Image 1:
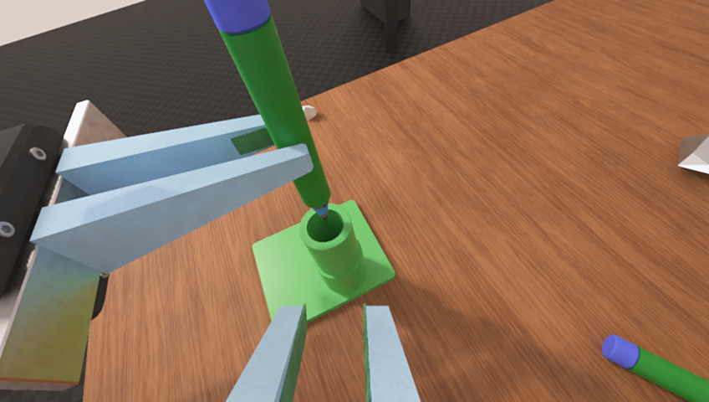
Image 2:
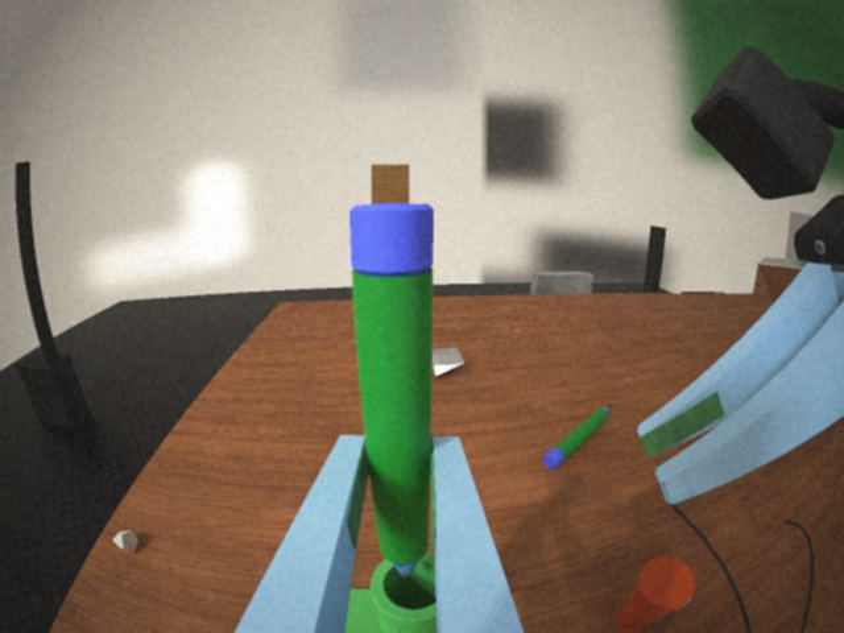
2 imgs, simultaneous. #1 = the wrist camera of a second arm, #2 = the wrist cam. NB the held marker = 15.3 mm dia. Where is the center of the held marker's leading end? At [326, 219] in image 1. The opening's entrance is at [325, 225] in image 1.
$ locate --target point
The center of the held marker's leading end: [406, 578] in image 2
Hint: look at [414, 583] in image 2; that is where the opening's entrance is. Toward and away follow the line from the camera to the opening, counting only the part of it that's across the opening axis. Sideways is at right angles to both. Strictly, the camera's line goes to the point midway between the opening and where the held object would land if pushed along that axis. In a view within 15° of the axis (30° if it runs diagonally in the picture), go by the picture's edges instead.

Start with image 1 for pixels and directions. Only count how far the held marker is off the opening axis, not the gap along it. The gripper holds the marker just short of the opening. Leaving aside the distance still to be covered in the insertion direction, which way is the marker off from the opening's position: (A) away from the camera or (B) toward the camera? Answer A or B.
A
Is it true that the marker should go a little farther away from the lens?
No
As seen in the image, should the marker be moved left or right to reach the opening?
Left
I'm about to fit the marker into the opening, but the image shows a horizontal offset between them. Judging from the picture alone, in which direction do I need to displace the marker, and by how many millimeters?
Left, 1.9 mm.
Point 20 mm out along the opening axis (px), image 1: [317, 206]
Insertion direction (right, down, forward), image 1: [0.13, 0.56, 0.82]
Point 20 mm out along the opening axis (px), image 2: [413, 557]
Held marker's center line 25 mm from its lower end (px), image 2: [403, 543]
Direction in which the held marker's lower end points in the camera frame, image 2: [0.00, 0.95, 0.33]
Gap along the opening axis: 1.2 mm
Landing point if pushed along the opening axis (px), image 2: [406, 579]
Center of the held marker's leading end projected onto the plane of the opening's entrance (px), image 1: [326, 220]
